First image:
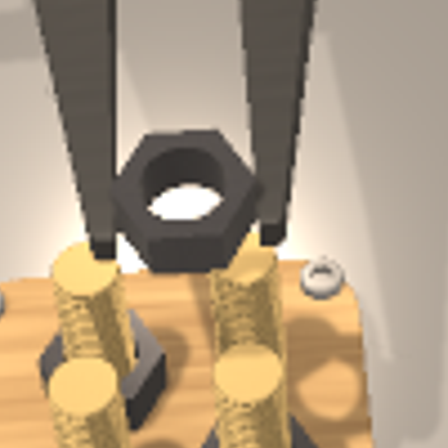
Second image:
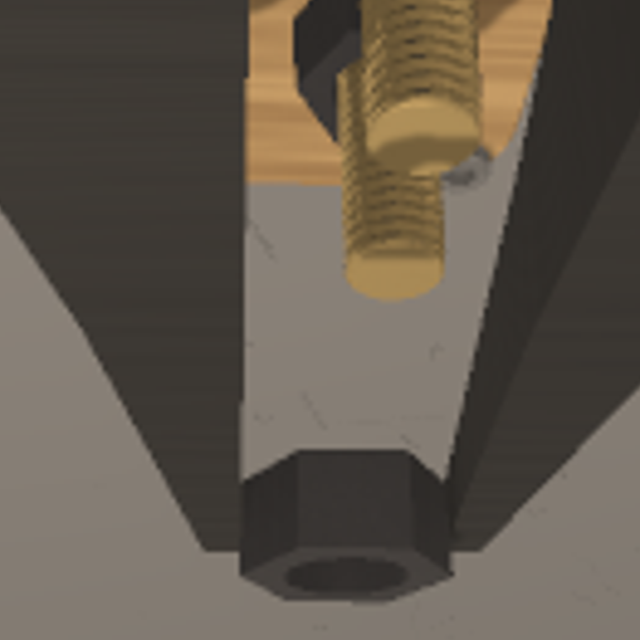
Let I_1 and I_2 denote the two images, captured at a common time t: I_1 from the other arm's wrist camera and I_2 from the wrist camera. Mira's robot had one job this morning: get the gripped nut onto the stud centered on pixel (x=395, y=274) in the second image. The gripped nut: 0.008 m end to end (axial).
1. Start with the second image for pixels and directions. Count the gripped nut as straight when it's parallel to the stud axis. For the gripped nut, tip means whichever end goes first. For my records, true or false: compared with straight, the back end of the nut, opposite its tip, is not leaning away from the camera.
False
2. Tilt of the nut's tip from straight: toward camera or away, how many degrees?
Toward, 5°
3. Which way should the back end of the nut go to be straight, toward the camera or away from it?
Toward the camera, by 5°.
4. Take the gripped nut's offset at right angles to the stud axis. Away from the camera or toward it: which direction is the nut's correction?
Away from the camera.
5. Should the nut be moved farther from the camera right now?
Yes
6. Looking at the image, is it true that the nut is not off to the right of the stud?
Yes
